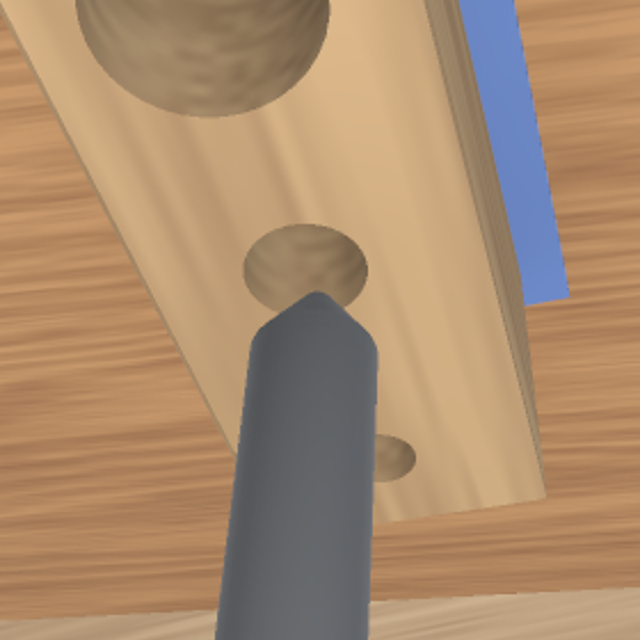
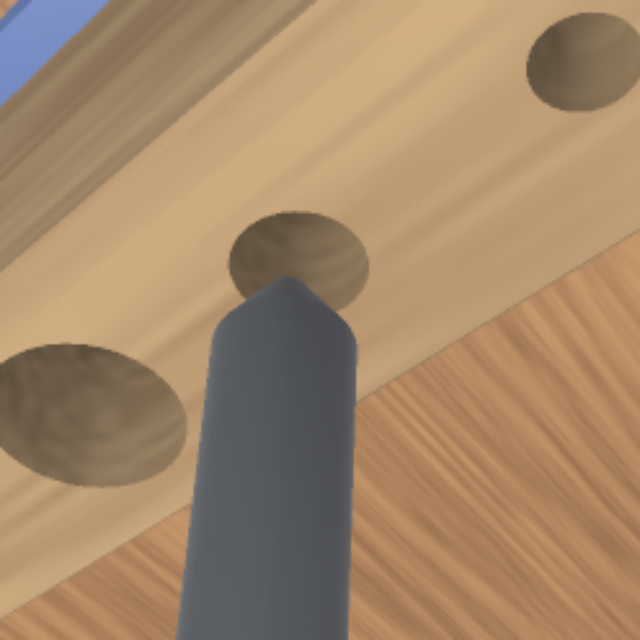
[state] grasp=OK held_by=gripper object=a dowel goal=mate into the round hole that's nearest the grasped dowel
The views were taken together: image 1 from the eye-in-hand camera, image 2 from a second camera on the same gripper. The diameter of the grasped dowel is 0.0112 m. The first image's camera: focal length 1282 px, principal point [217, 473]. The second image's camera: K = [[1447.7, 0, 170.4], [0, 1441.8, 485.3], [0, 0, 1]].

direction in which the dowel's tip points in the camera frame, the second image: [0.10, -0.77, 0.63]
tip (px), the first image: [317, 303]
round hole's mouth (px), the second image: [298, 267]
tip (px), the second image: [288, 289]
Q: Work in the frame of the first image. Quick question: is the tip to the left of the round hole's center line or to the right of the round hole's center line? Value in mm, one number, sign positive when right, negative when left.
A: +1
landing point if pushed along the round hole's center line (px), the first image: [318, 272]
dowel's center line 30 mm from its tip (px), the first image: [296, 576]
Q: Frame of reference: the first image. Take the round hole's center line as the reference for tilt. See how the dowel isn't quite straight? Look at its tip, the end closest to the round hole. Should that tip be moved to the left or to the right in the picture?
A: Left
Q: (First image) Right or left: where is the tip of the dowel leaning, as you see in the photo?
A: right
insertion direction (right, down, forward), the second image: [0.12, -0.75, 0.65]
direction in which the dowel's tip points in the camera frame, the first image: [0.10, -0.77, 0.63]
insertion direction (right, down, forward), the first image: [0.07, -0.78, 0.63]
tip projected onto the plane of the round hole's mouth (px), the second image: [291, 256]
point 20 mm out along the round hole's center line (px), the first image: [299, 436]
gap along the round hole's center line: 4 mm
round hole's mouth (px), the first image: [305, 272]
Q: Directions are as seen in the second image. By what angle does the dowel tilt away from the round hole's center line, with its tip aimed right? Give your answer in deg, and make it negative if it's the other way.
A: -1
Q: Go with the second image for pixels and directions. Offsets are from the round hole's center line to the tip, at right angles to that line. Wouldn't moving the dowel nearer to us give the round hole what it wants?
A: No
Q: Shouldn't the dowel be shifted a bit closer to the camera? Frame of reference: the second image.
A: No
